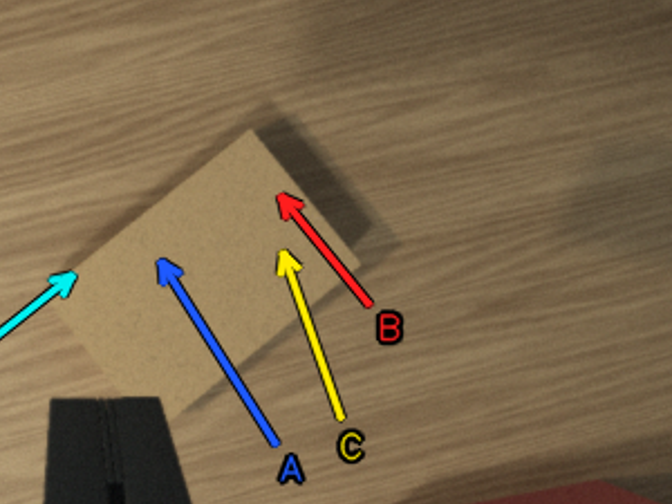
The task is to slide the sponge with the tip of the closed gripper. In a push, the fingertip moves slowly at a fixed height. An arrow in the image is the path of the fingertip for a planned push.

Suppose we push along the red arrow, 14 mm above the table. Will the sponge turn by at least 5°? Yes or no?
Yes
